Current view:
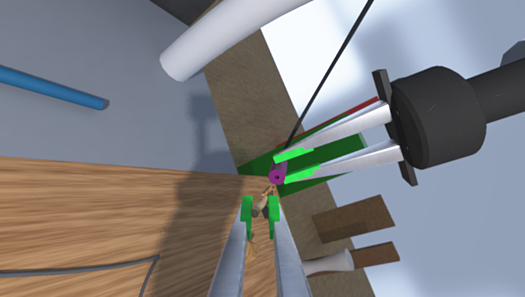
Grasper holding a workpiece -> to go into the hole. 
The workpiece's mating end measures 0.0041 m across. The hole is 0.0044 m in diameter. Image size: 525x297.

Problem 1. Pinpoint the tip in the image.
(273, 188)
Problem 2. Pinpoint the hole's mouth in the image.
(276, 177)
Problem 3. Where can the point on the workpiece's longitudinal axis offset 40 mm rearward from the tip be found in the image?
(257, 208)
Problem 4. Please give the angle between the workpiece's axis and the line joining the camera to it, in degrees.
29°
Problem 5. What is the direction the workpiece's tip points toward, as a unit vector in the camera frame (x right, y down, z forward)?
[0.35, -0.23, 0.91]
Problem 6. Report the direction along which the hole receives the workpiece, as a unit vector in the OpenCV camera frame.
[0.16, -0.31, 0.94]
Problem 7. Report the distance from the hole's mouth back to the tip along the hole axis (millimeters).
13.7 mm
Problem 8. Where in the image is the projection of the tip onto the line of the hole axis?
(275, 183)
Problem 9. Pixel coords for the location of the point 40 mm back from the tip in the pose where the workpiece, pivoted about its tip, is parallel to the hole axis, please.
(267, 213)
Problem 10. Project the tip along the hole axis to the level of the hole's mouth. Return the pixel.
(275, 181)
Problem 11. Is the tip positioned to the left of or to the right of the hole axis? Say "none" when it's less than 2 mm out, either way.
none
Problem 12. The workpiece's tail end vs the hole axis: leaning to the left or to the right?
left
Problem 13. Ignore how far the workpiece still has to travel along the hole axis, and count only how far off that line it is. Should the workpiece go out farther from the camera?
No
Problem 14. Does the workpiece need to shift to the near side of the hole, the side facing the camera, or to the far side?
near
